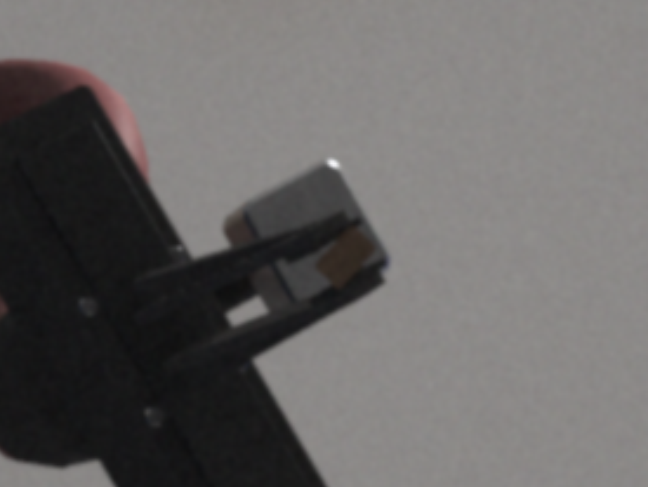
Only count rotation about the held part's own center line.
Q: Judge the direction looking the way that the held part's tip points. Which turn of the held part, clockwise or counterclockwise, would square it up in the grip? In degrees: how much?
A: 17 degrees counterclockwise

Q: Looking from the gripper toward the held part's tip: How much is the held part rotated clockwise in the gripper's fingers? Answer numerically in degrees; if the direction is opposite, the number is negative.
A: 17

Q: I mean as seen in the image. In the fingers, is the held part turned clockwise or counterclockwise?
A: counterclockwise
